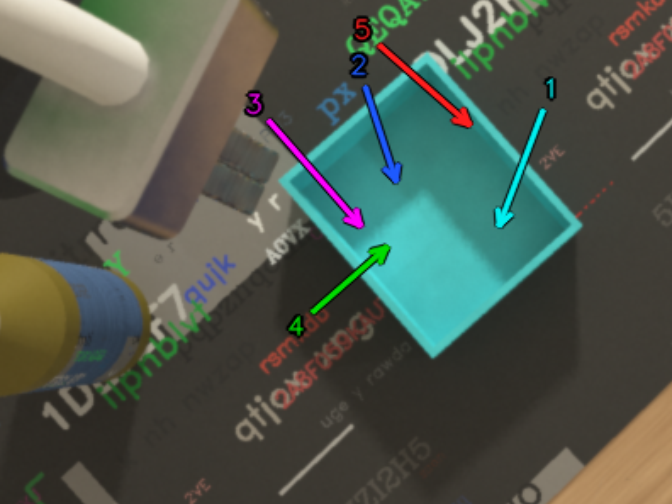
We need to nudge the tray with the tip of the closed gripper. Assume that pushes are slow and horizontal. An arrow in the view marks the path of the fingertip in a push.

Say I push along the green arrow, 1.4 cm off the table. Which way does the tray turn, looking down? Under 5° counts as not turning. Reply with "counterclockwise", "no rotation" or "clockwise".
no rotation
